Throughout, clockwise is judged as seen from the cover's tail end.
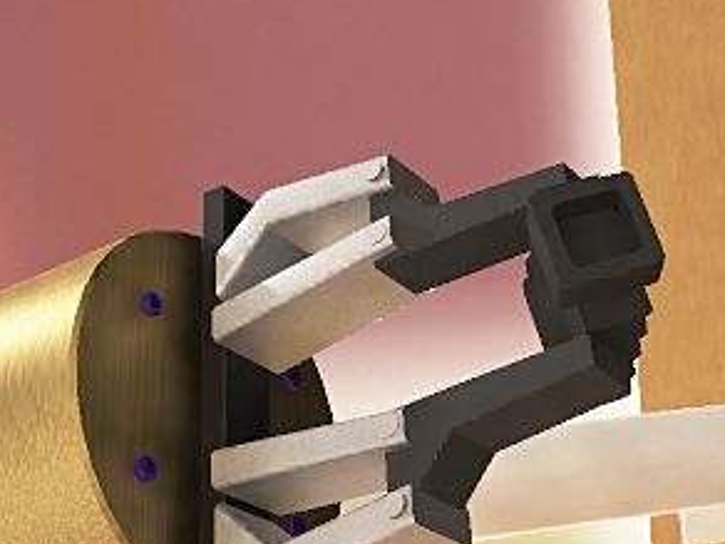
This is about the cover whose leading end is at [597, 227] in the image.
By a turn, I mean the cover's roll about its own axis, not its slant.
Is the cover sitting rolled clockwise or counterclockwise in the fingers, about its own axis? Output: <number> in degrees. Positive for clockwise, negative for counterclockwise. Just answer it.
11.4

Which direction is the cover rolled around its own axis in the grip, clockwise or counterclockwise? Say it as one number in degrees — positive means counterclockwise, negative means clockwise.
-11.4
